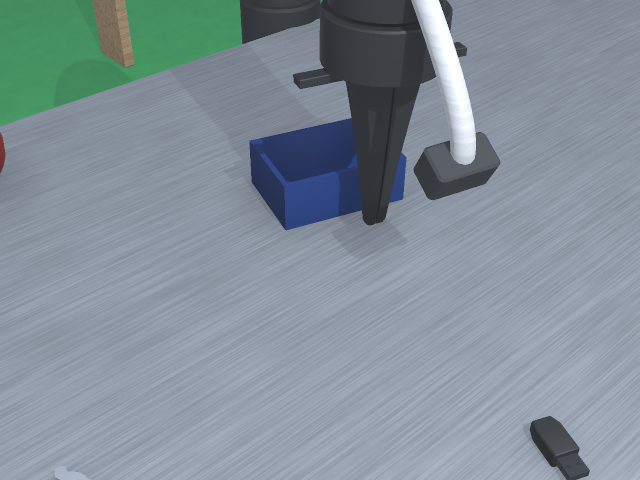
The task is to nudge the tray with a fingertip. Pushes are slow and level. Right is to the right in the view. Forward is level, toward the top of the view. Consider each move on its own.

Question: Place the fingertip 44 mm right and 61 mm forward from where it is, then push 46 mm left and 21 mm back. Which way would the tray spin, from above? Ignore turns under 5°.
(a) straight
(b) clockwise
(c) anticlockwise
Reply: b

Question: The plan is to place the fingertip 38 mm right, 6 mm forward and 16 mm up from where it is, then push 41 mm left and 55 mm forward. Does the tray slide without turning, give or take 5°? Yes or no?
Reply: No

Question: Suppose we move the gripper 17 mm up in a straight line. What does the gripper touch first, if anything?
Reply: Nothing

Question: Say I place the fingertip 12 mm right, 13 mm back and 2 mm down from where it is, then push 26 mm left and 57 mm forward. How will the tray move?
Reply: It slides, and turns counterclockwise by about 5° (seen from above).

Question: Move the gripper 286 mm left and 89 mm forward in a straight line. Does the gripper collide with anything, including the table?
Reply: Yes

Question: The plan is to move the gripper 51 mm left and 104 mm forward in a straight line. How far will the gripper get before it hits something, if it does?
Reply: About 19 mm
